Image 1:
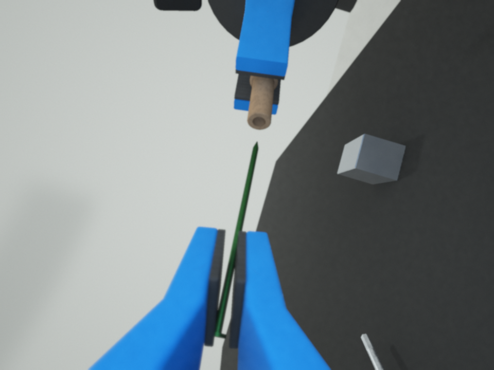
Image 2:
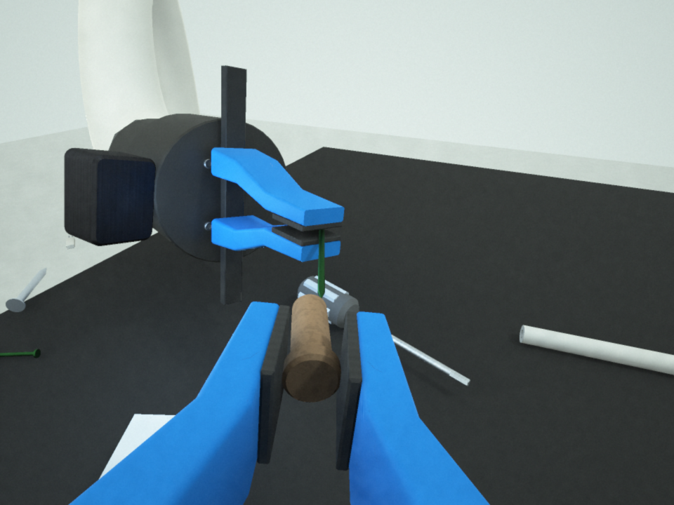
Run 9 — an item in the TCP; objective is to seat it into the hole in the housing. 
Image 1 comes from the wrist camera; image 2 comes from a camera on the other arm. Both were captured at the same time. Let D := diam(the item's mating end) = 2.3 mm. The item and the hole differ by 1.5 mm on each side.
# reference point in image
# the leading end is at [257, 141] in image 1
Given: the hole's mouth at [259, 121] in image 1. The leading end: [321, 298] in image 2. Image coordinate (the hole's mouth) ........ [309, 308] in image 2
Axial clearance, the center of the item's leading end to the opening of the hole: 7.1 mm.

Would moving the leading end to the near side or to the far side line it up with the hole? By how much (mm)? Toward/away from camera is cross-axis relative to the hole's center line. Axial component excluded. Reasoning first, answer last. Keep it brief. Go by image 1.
Image 1: leading end at [257, 141], hole at [259, 121]
Image 2: leading end at [321, 298], hole at [309, 308]
Let g be the gap along the axis, d the offset away from image 1's camera, and s the offset to the right in image 1
s ≈ 0.2 mm
In image 1 it looks 7.6 mm out along the axis: 0.69 g + 0.72 d = 7.6
In image 2 it looks 3.6 mm across the axis (right is positive): 0.99 d - 0.14 s = 3.6
Solving: g = 7.2 mm, d = 3.7 mm
=> Near side, 3.7 mm

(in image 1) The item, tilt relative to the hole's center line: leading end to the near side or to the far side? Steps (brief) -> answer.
If it were straight, the item would be seen about 48° from end-on
It's seen about 50° from end-on
Its tail end leans 50 - 48 = 2° to the far side, so its leading end points to the near side
=> Near side

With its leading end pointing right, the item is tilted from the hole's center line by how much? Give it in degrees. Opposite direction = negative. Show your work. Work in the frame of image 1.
Leading end at [257, 141]
50 mm back along its center line: [231, 266]
If it were straight, that would be at [242, 265]
The difference has a component of 11.3 px left
At about 3.32 px/mm, that's 11.3 / 3.32 = 3.4 mm
Its tail end leans asin(3.4 / 50) = 4° that way, so its leading end points right
=> 4
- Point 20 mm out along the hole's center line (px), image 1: [254, 161]
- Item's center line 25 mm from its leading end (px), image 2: [321, 260]
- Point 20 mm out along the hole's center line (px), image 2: [308, 278]
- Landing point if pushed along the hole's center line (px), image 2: [322, 310]
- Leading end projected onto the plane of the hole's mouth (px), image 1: [258, 128]

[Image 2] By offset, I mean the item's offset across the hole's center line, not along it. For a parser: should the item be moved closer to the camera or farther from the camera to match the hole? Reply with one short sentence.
It should be moved closer to the camera.

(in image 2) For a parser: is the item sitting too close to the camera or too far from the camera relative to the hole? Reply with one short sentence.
It is too far from the camera.

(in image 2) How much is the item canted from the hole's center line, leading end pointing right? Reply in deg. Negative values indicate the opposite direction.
-3

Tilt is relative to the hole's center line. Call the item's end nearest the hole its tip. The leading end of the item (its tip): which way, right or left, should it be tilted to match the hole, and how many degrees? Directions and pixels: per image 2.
Right, 3°
